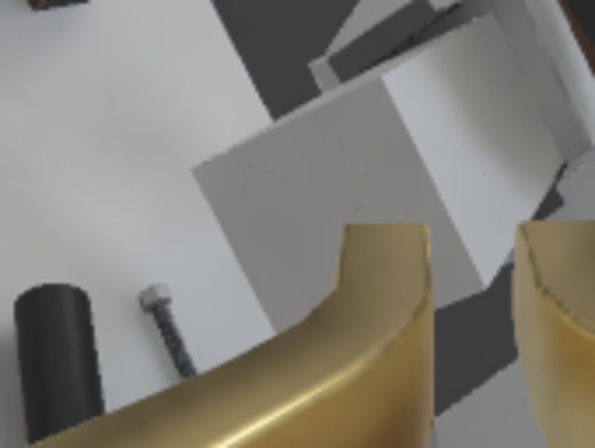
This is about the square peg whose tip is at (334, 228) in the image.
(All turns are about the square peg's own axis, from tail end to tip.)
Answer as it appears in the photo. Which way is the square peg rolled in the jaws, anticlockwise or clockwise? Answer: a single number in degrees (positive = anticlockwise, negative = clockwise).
-9

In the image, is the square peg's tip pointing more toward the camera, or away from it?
toward
